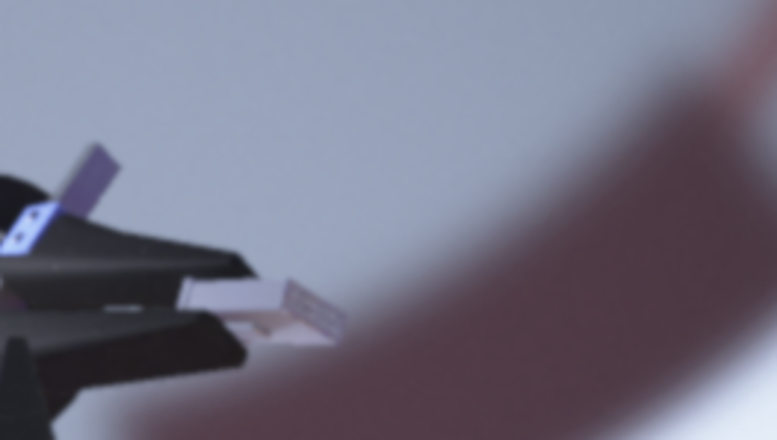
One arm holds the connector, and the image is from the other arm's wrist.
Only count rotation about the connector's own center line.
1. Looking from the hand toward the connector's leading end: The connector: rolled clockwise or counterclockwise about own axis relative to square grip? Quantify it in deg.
Clockwise, 17°
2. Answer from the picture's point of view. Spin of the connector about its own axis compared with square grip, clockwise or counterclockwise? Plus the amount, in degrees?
Counterclockwise, 17°
